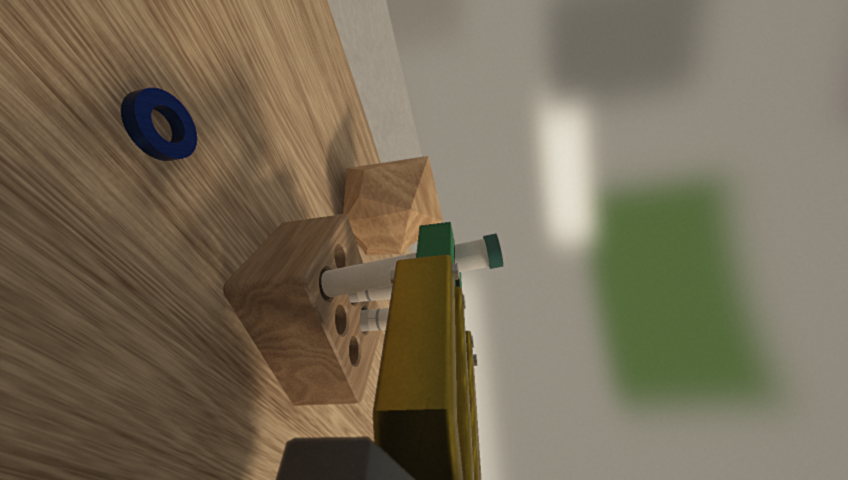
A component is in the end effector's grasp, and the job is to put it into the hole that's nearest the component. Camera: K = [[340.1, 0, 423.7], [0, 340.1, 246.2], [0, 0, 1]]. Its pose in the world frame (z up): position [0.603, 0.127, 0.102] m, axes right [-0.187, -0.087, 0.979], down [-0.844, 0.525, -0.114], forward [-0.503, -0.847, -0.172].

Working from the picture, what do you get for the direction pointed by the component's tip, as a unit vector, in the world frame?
[-0.05, 0.08, -1.00]

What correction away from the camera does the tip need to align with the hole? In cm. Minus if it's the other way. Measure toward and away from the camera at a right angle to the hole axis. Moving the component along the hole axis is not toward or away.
0.21

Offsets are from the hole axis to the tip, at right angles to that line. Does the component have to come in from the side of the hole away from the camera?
No

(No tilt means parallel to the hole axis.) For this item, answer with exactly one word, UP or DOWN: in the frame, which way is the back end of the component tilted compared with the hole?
UP

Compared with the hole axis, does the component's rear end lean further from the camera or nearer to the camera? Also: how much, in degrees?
further, 2.3 degrees

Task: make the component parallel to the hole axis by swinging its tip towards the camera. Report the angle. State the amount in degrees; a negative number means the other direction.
-2.3

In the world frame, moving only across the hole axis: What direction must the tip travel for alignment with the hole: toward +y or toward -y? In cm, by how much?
-y, 0.17 cm

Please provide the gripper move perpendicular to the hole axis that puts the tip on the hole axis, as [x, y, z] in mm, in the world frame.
[-1.2, -1.7, 0.0]
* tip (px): (327,284)
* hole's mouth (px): (327,284)
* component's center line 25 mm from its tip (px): (384,272)
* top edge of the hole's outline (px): (326,268)
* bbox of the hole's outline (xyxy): [320, 268, 334, 300]
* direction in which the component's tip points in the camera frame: [-0.97, 0.20, 0.12]
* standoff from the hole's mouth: 0.06 cm
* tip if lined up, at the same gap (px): (329,284)
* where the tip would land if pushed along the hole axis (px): (325,284)
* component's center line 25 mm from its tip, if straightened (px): (384,278)
